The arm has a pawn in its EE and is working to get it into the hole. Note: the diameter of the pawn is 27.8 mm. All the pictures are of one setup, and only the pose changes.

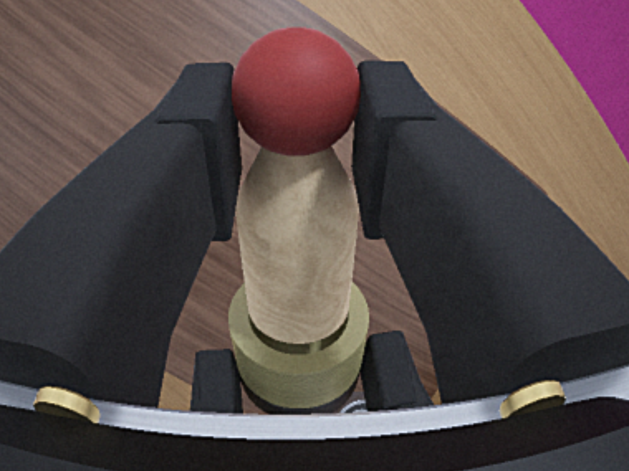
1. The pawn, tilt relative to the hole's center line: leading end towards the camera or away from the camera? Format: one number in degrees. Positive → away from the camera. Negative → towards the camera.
0
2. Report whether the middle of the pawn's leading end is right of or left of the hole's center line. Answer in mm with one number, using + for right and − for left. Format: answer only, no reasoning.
0.0
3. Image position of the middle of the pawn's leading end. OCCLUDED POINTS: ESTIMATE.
(298, 303)
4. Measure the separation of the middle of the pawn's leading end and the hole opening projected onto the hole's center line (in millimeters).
4.6 mm

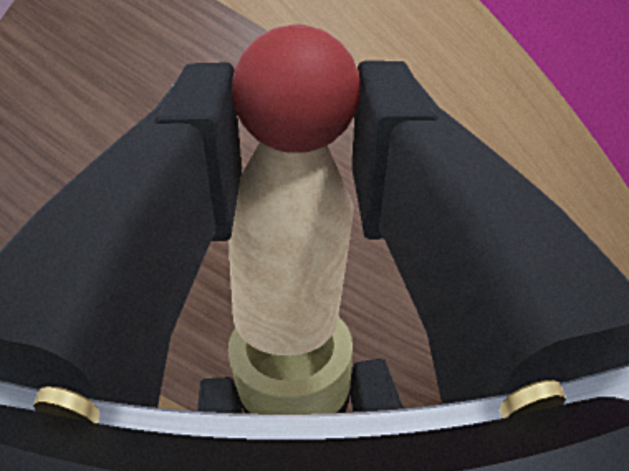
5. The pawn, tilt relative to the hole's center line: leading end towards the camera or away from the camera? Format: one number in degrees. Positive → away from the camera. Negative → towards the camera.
0
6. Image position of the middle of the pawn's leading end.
(285, 316)
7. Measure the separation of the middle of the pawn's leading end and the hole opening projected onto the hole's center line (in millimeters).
25.3 mm

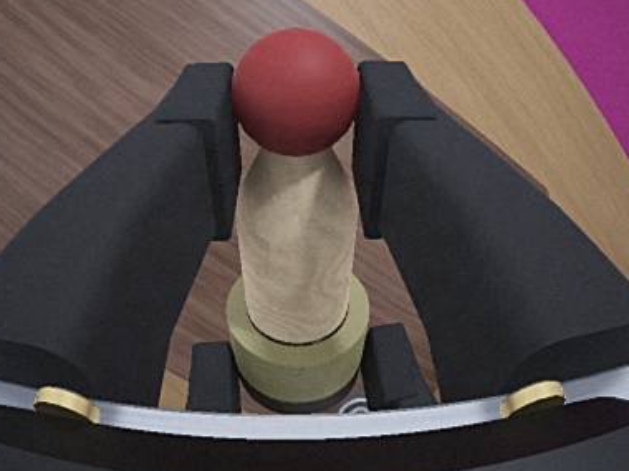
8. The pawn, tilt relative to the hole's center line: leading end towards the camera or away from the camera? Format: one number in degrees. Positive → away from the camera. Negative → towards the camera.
0
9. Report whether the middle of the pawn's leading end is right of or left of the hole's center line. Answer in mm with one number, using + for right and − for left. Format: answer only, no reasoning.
-0.1
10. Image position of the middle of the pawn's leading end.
(297, 302)
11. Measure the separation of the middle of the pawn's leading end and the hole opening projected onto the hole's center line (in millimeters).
1.1 mm

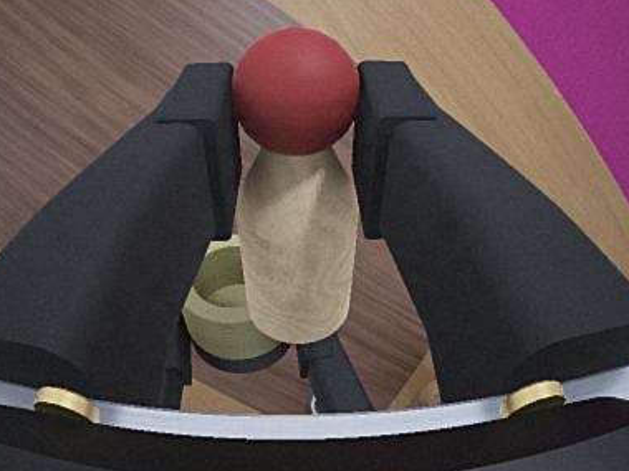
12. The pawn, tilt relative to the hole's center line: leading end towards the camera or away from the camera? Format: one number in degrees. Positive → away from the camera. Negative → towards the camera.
0
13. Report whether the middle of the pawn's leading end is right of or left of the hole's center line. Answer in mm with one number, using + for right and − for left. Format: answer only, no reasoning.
18.8
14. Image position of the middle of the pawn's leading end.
(298, 303)
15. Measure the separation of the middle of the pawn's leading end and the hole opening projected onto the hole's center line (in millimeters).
13.7 mm

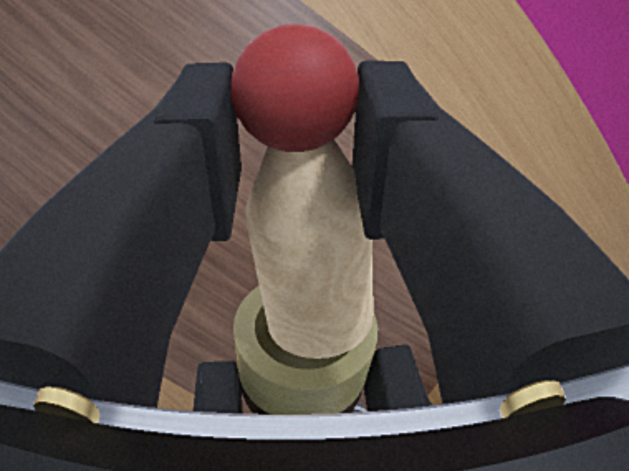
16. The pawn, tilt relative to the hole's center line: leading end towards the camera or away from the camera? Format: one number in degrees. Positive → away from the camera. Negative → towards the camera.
-6
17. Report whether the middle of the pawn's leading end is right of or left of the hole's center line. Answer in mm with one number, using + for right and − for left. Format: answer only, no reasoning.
3.6
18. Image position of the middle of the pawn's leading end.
(320, 318)
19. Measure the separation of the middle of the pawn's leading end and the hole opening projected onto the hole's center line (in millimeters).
5.5 mm

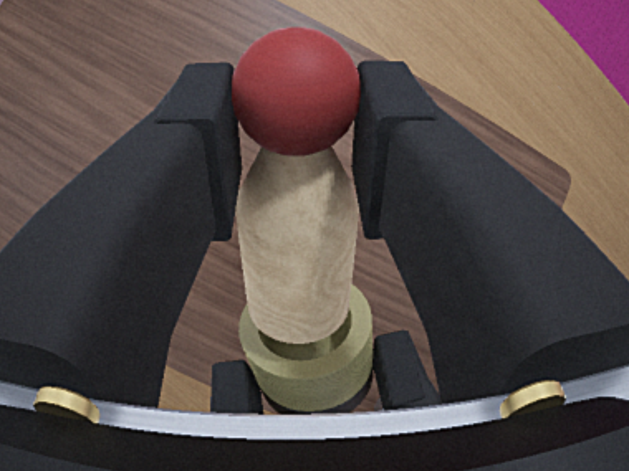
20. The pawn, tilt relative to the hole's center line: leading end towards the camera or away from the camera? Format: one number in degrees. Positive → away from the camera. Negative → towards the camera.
2
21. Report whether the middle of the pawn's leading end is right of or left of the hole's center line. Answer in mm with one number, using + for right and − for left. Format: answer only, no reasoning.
-0.6
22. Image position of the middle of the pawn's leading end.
(298, 303)
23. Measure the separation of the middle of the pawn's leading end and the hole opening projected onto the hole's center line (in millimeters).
11.7 mm

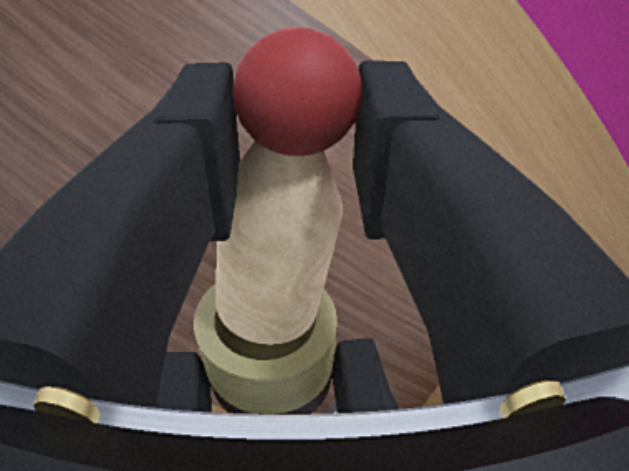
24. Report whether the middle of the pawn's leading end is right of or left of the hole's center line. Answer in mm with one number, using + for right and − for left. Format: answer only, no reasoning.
0.9
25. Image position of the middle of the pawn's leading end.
(266, 303)
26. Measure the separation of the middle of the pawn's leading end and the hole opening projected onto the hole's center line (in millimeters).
3.9 mm

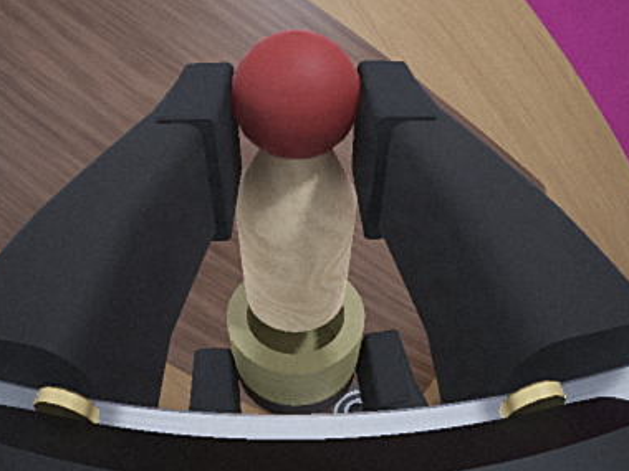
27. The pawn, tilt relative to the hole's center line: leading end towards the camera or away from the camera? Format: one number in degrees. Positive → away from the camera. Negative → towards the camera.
3
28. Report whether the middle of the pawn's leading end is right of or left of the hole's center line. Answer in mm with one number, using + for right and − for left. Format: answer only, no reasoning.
0.1
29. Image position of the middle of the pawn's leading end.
(295, 290)
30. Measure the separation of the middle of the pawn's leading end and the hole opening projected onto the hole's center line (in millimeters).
6.3 mm
